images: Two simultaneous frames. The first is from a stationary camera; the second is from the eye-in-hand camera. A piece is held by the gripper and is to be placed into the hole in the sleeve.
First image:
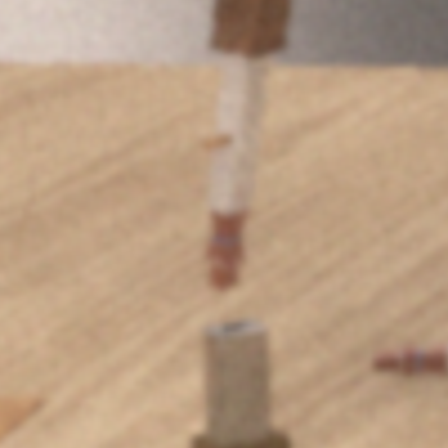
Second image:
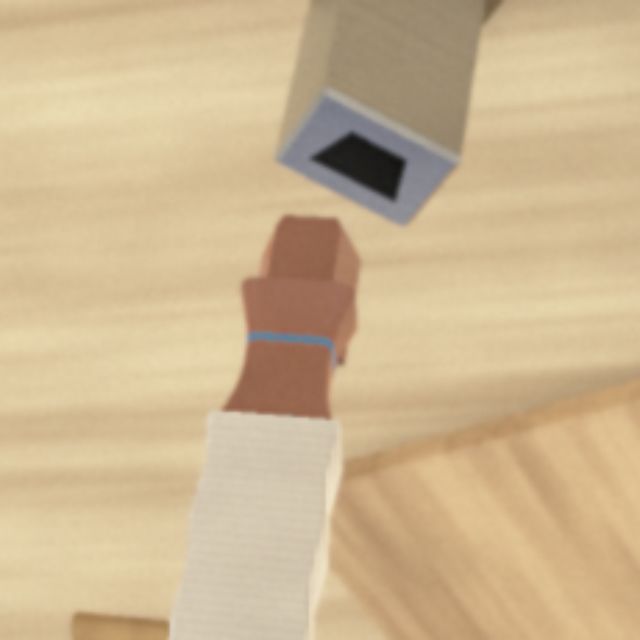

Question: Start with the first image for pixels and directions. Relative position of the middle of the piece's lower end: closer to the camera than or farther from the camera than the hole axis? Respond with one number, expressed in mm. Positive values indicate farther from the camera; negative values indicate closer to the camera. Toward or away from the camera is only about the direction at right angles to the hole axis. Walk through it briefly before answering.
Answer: The first image: leading end at (221, 286), hole at (235, 326)
The second image: leading end at (312, 229), hole at (365, 163)
Let g be the gap along the axis, d the offset away from the first image's camera, and s the offset to the right in the first image
s ≈ -2.5 mm
In the first image it looks 7.6 mm out along the axis: 0.97 g + 0.24 d = 7.6
In the second image it looks -2.6 mm across the axis (right is positive): 0.73 d + 0.68 s = -2.6
Solving: g = 8.1 mm, d = -1.2 mm
Answer: -1.2
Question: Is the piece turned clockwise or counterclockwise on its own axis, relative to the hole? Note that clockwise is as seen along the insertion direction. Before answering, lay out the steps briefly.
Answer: Across its leading end, its midline runs from (215, 285) to (227, 288)
Matched to the hole, that would run from (217, 284) to (224, 289)
So it's rolled about 30° counterclockwise
Answer: Counterclockwise
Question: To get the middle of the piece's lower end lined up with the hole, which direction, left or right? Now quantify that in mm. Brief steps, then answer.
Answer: Leading end at (221, 286), hole at (235, 326)
Gap along the axis ≈ 8.2 mm
Pushed straight in, it lands at (222, 328)
Its miss has a component of 13.0 px left
Scale that way ≈ 5.23 px/mm
Offset = 13.0 / 5.23 = 2.5 mm
Answer: 2.5 mm right
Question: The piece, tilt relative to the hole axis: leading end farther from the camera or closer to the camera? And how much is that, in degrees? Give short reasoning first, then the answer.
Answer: If it were straight, the piece would be seen about 77° from end-on
It's seen about 71° from end-on
Its tail end leans 77 - 71 = 6° closer to the camera, so its leading end points farther from the camera
Answer: 6 degrees farther
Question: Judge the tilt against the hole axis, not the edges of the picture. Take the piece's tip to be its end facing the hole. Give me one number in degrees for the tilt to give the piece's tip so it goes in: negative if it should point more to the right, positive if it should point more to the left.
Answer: -8°
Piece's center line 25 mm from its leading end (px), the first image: (235, 162)
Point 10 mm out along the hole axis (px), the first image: (233, 275)
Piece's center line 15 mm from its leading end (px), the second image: (279, 425)
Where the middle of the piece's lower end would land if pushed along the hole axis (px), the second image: (329, 145)
